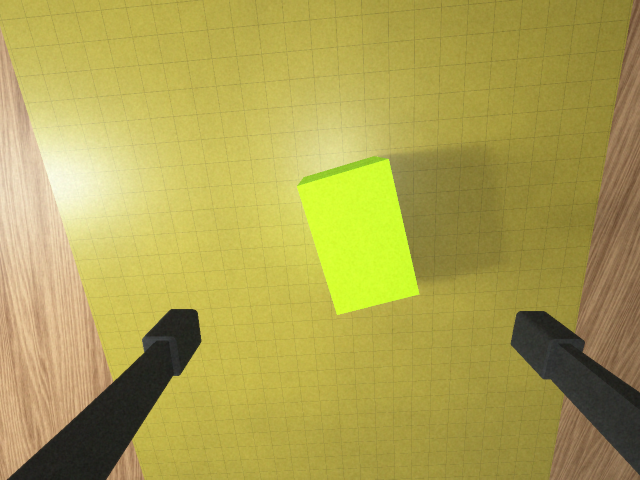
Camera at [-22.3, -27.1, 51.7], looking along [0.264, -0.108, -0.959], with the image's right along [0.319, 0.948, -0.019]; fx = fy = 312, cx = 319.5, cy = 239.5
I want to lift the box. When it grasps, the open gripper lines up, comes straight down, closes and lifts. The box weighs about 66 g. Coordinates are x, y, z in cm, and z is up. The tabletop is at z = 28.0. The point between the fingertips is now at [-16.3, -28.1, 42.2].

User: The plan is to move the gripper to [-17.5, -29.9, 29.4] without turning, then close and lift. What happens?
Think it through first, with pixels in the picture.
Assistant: Open fingertips: [237, 223] and [384, 223]
Their height above the table: 1.4 cm
Way in: a finger hits the box at [398, 250].
Answer: A finger hits the box on the way in.

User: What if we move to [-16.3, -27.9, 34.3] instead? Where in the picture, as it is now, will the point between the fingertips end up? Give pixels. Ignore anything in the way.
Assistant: [345, 252]

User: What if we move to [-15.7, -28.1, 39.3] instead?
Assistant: [352, 302]

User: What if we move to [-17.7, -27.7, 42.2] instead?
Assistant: [352, 288]

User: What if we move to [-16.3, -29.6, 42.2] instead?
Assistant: [313, 339]

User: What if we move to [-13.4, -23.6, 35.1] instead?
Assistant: [432, 279]

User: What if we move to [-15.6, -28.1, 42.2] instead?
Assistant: [360, 342]

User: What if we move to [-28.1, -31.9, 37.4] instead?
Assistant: [168, 45]
